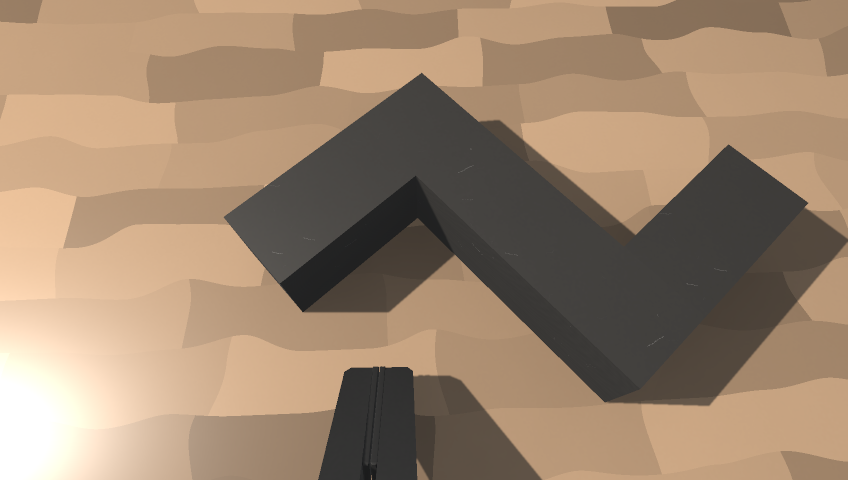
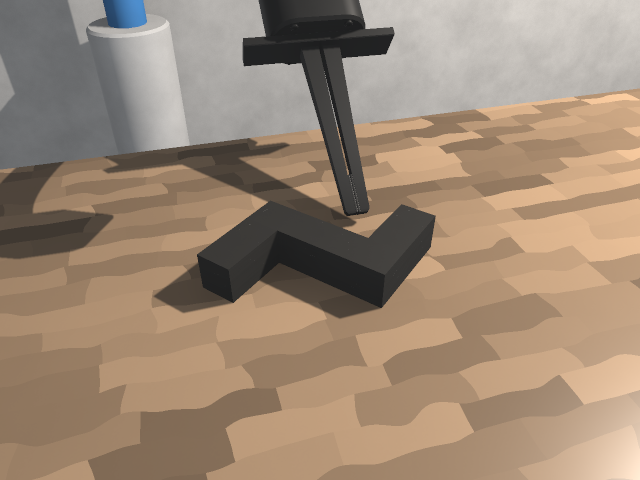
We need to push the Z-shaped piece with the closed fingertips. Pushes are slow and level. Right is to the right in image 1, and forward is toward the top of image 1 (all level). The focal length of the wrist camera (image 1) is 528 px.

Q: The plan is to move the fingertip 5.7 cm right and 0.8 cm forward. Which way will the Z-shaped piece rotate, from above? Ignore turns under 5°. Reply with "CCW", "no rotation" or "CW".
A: CCW

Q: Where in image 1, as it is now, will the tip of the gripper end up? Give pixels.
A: [642, 335]

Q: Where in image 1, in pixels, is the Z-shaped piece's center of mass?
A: [509, 230]

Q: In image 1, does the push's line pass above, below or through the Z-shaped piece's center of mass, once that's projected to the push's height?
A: Below it

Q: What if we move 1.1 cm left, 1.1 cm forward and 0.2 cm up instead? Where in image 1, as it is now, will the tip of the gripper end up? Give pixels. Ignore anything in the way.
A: [328, 323]

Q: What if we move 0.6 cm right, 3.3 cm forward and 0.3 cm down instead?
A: [411, 238]
